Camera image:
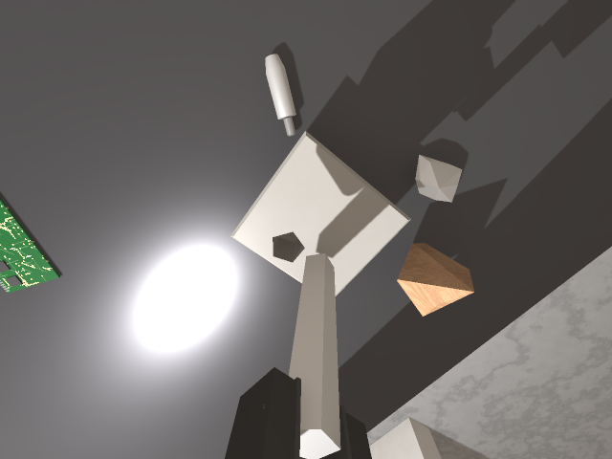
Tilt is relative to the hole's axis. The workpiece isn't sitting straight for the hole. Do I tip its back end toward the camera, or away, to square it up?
Toward
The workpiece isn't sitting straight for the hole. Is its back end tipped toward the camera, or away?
Away
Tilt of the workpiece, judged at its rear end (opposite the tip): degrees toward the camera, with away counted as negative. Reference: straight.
-6°
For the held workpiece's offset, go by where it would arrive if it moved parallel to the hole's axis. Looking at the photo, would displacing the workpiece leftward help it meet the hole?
Yes
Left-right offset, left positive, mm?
-18.4 mm
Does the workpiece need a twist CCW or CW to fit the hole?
It needs a 4° twist CCW.
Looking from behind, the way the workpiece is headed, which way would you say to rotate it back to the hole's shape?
Counterclockwise.
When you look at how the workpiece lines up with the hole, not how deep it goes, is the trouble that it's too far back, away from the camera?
Yes
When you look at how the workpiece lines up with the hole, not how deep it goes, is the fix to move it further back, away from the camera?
No
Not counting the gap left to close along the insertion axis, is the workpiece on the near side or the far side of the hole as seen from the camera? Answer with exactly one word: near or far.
far
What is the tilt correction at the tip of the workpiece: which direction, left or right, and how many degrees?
Left, 5°
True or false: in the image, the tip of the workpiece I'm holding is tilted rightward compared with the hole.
True
